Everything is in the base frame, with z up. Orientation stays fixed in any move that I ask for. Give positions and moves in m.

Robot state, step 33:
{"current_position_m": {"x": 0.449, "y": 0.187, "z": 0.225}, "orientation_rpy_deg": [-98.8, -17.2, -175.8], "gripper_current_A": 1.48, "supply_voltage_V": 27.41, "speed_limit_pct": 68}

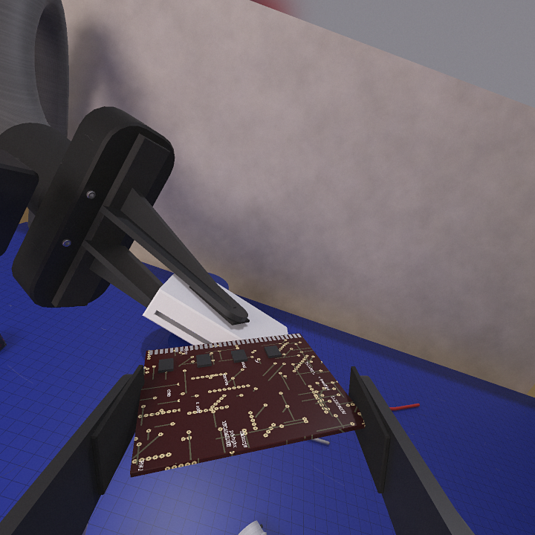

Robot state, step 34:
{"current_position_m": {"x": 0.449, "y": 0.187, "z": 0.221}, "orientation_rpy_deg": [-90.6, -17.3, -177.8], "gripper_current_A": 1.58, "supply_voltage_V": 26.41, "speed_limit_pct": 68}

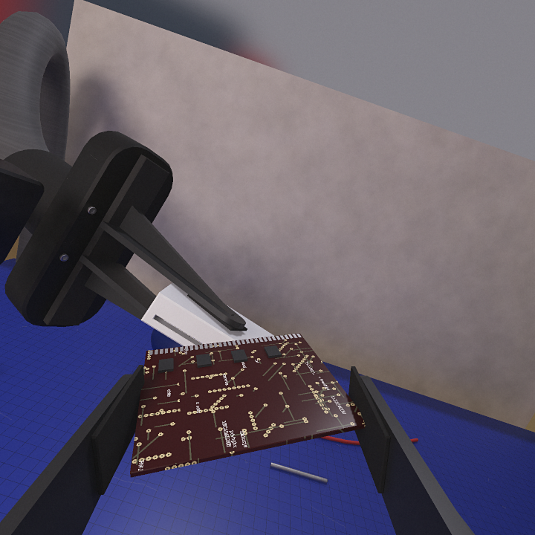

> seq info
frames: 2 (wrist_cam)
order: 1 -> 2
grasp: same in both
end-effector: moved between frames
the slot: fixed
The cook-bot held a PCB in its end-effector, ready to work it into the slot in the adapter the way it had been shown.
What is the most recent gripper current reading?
1.58 A
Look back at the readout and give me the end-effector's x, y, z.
{"x": 0.449, "y": 0.187, "z": 0.221}
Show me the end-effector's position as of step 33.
{"x": 0.449, "y": 0.187, "z": 0.225}
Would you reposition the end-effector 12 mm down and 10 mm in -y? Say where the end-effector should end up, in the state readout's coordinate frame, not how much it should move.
{"x": 0.449, "y": 0.177, "z": 0.209}
